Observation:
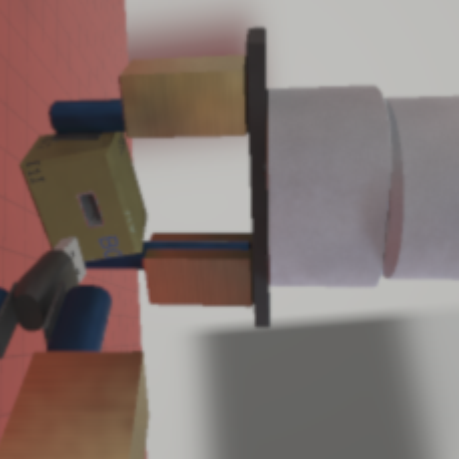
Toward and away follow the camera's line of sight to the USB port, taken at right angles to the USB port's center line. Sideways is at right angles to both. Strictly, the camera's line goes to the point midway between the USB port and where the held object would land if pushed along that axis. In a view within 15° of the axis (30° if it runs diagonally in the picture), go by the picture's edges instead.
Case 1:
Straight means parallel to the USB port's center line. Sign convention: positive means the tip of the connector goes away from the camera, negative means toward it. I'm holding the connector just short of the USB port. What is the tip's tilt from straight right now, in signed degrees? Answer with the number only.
9
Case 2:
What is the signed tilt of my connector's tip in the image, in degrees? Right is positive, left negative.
9°
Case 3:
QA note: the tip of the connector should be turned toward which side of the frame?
Left
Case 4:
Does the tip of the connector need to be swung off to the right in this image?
No.
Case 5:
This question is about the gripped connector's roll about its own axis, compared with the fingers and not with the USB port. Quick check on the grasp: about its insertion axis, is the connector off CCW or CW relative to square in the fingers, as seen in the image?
CCW
